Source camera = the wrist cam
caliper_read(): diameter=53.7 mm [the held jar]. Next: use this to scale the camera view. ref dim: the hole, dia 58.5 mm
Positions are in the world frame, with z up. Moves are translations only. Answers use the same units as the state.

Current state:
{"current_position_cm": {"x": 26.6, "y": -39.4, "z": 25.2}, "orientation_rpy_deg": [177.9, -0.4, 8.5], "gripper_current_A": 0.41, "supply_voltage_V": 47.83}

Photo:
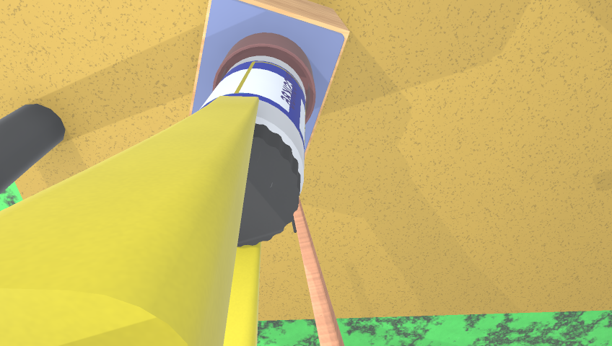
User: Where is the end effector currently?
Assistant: {"x": 26.6, "y": -39.4, "z": 25.2}
